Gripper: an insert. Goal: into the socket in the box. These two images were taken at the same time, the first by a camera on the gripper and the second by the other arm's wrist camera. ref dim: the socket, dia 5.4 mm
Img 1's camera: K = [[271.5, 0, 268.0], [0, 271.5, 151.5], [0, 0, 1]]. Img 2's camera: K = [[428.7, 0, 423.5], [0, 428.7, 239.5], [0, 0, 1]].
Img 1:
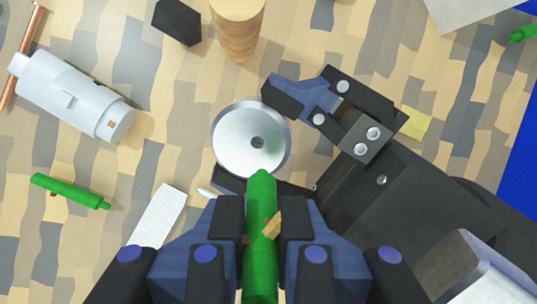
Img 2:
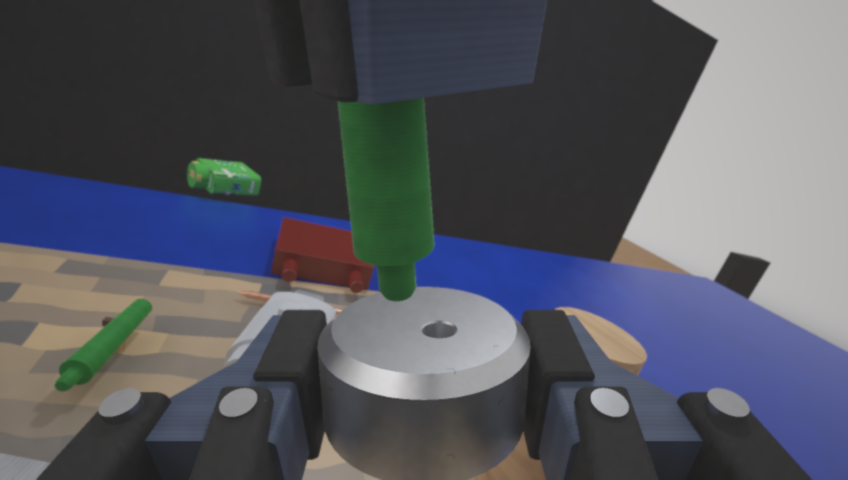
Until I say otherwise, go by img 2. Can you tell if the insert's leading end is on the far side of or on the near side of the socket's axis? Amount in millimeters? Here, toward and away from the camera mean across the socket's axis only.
near side, 7 mm

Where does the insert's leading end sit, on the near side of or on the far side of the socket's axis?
near side

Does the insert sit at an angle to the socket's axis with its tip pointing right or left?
right

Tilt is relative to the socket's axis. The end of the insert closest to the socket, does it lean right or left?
It leans right.

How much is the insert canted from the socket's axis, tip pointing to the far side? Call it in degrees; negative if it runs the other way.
10

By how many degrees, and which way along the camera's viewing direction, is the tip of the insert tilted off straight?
10° away from the camera
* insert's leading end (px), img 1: (261,172)
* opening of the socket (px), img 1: (257,142)
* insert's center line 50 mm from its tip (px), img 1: (259,295)
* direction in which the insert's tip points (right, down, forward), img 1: [-0.01, -0.47, 0.88]
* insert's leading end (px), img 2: (398,293)
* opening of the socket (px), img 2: (438,329)
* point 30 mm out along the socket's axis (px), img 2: (441,134)
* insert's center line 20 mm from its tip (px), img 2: (385,147)
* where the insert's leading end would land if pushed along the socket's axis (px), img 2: (399,353)
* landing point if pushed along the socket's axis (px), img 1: (264,163)

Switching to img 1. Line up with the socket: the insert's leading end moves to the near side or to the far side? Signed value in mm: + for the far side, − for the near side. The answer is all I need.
-7

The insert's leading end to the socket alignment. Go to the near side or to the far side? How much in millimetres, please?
near side, 7 mm
